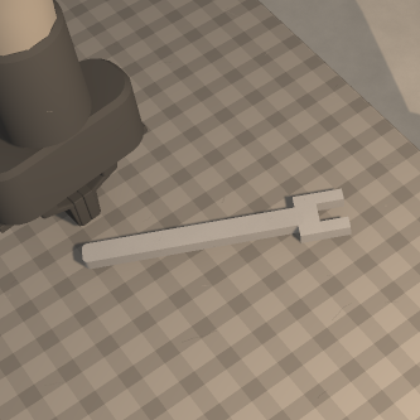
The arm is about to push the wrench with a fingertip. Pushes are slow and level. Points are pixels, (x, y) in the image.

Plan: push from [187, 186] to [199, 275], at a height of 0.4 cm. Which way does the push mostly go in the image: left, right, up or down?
down

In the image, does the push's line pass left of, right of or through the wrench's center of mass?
Left of it

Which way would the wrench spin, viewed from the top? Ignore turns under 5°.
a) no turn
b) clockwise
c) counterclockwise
c
